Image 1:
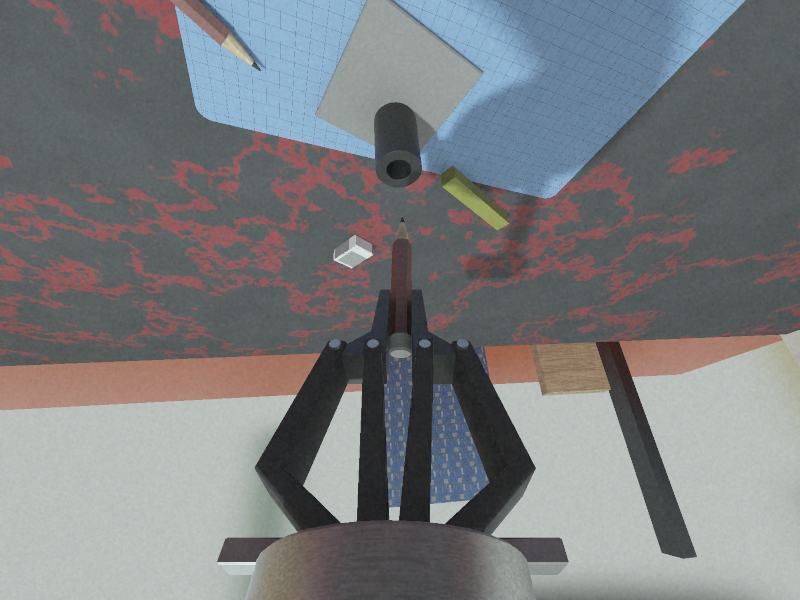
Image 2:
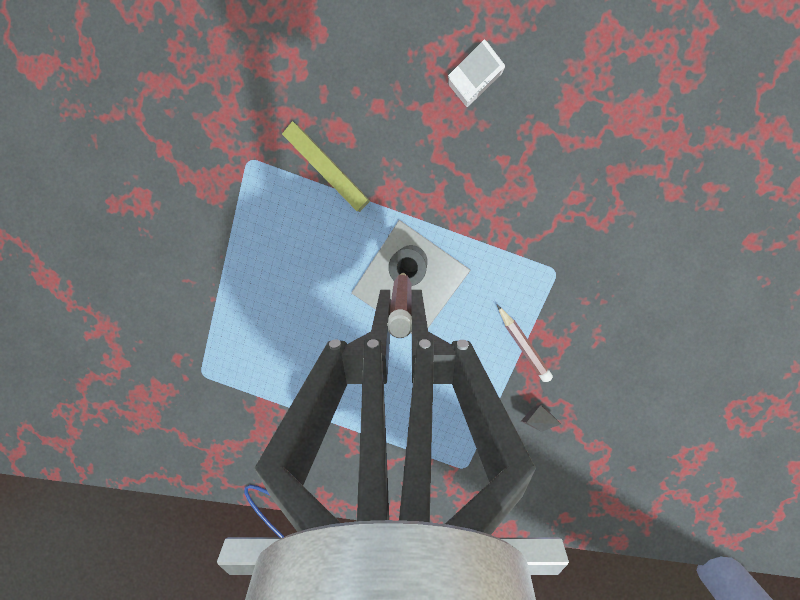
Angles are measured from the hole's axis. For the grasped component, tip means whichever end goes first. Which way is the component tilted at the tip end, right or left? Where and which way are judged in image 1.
Right
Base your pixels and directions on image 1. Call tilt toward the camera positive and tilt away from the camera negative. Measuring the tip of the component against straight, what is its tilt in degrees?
-7°
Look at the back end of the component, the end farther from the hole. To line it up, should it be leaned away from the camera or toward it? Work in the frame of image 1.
Away
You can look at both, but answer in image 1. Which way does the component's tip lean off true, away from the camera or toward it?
Away
